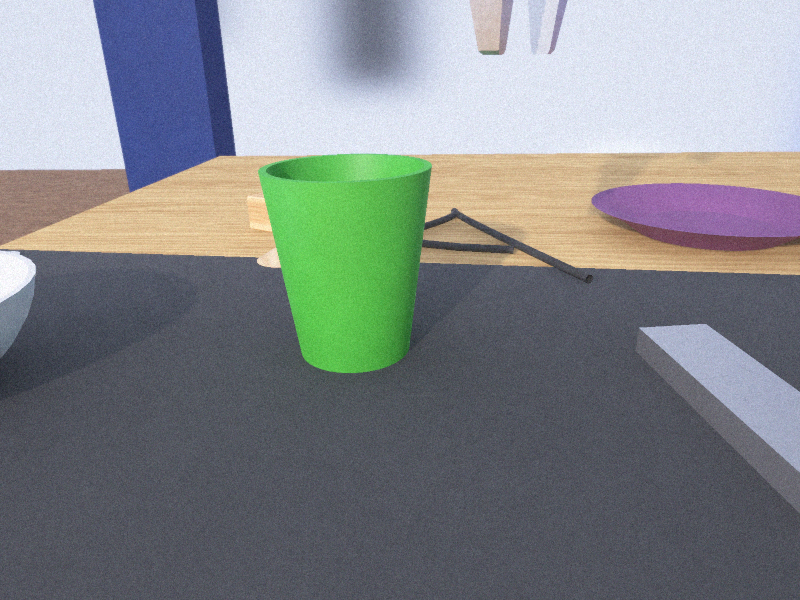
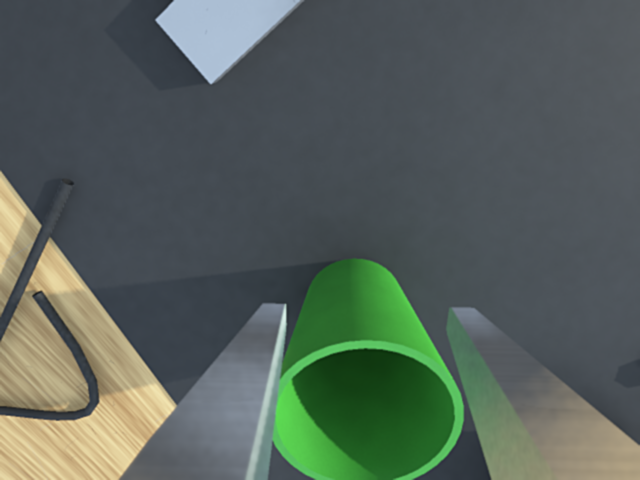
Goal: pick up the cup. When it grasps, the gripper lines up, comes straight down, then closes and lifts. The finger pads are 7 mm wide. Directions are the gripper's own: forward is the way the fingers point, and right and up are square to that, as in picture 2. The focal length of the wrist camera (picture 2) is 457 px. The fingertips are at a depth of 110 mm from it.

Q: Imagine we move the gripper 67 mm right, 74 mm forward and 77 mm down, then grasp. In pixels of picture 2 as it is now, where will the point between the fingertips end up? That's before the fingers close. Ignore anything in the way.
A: (492, 372)

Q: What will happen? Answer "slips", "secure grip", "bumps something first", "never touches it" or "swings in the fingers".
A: bumps something first
